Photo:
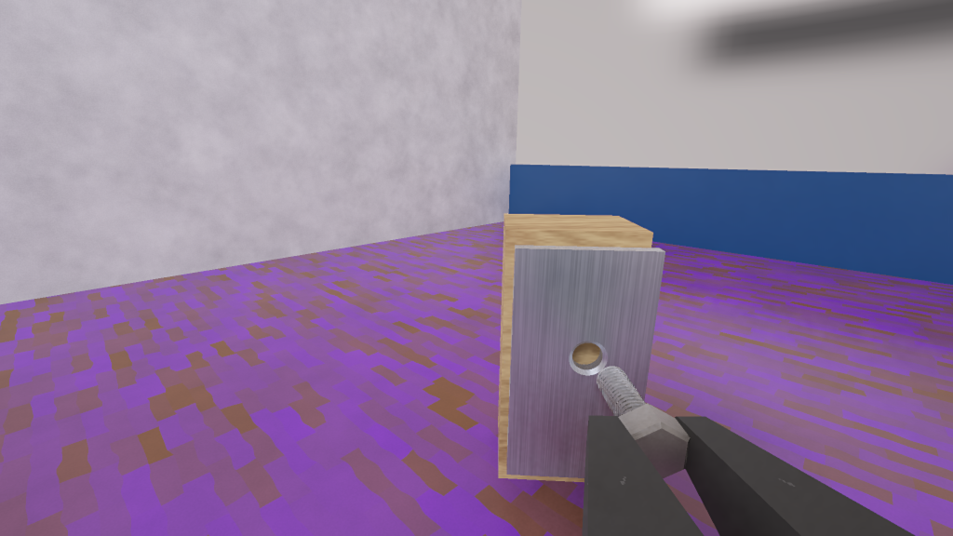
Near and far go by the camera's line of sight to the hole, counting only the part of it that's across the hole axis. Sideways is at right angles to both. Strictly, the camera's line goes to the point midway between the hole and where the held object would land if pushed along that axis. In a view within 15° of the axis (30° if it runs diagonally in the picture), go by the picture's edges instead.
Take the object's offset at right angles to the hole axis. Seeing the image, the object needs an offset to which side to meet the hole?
The left
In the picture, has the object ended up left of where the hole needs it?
No
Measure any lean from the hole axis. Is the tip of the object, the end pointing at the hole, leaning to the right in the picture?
No
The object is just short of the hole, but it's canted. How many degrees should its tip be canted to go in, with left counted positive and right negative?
-3°
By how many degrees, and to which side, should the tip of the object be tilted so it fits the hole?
3° to the right
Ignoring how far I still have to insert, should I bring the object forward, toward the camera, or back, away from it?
I should bring it forward.
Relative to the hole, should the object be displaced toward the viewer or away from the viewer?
Toward the viewer
